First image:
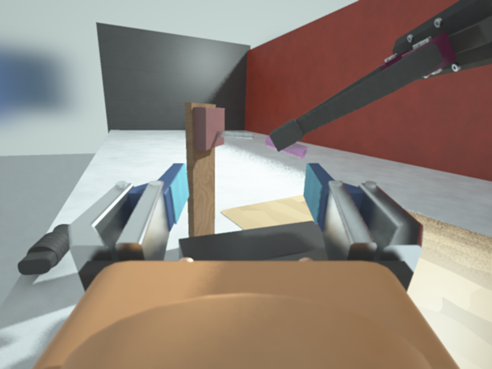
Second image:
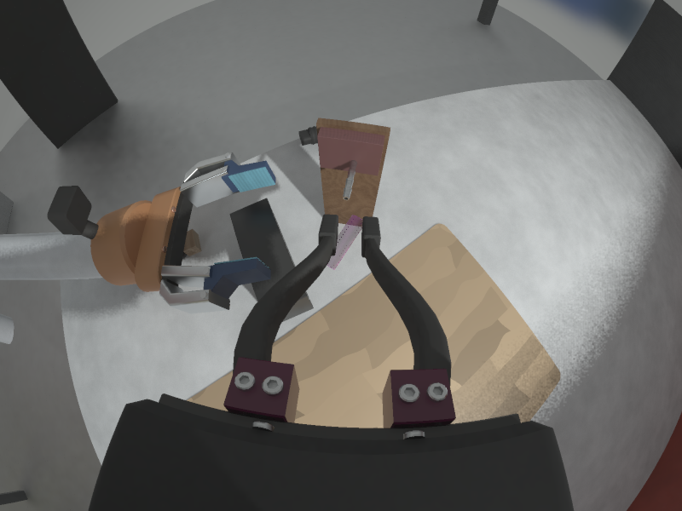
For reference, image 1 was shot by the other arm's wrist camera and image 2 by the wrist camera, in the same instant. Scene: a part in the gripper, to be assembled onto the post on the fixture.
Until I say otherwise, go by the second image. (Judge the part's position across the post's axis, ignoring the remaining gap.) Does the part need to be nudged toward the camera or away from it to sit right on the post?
Toward it

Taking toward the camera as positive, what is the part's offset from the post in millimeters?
-2.9 mm

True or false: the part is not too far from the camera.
False

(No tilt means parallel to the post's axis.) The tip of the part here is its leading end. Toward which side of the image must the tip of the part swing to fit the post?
Left

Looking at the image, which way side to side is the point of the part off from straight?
Right

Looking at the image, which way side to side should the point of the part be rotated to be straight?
Left

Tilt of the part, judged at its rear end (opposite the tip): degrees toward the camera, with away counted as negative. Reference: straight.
-13°

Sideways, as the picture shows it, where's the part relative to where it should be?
Too far right

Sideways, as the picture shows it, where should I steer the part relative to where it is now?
Further left

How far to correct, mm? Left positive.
9.4 mm
